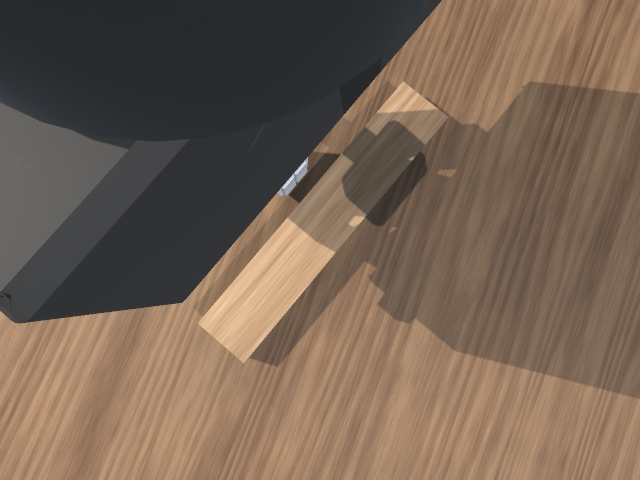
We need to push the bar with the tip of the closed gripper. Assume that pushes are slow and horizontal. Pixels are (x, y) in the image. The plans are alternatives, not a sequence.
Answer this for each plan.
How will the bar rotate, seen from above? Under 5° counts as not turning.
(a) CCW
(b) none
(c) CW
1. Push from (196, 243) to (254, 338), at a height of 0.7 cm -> a
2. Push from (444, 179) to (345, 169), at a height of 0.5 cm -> a
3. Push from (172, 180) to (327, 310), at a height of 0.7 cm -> a
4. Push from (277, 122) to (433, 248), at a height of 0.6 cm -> c
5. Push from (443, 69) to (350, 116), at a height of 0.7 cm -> a
